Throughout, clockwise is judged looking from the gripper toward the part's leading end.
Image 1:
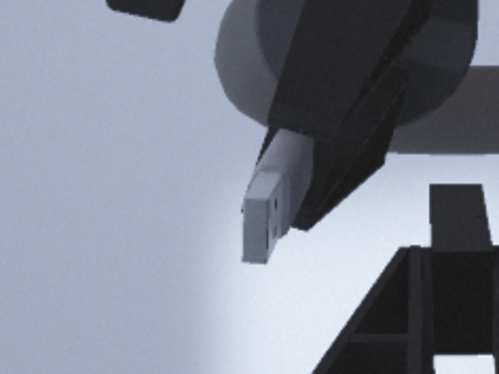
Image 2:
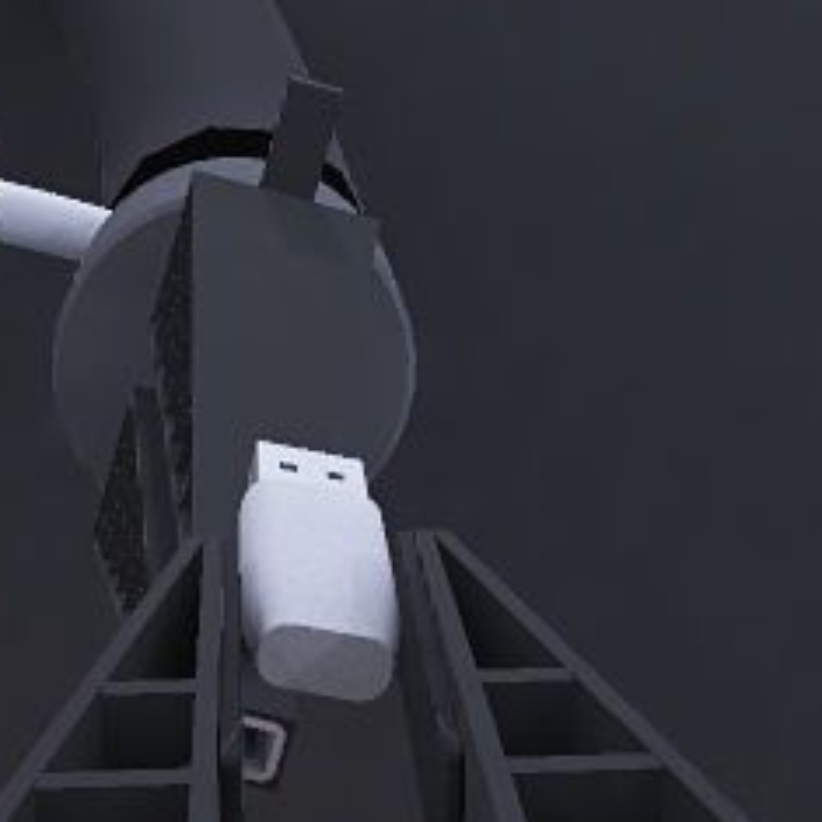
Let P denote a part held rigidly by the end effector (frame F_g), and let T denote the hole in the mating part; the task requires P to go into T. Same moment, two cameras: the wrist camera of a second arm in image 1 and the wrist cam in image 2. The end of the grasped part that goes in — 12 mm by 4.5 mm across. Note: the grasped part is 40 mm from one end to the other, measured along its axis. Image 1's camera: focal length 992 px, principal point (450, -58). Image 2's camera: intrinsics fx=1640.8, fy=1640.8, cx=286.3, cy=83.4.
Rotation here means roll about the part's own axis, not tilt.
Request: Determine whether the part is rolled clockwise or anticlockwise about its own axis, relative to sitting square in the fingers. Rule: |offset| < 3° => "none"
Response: Clockwise
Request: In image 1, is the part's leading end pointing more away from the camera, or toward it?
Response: Toward
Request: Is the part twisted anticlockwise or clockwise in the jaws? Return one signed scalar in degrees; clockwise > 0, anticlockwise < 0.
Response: 13
